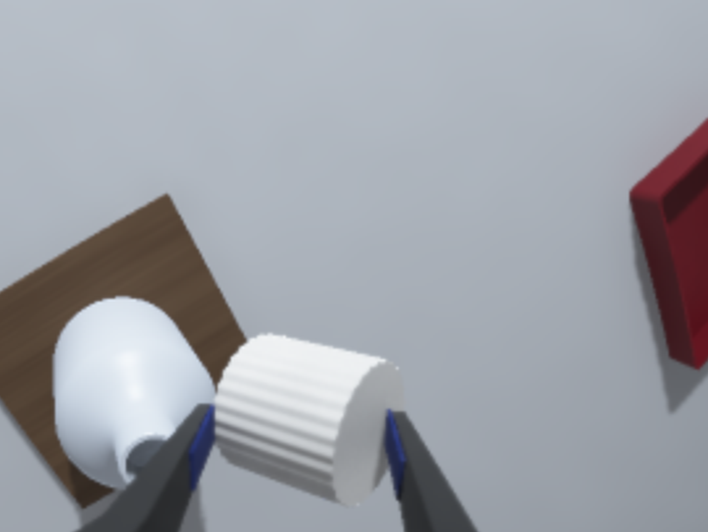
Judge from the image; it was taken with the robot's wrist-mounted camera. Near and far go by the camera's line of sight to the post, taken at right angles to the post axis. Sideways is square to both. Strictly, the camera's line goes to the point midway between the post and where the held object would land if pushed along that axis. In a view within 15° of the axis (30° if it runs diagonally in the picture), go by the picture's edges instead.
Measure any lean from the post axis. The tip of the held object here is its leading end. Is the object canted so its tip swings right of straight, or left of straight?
Left
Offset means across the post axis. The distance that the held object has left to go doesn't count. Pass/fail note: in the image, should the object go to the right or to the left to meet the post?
To the left
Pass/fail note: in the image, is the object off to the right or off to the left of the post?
Off to the right
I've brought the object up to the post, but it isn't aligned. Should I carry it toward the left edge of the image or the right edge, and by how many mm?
The left edge, 27.5 mm
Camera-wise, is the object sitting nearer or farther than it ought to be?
nearer
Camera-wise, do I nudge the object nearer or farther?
farther
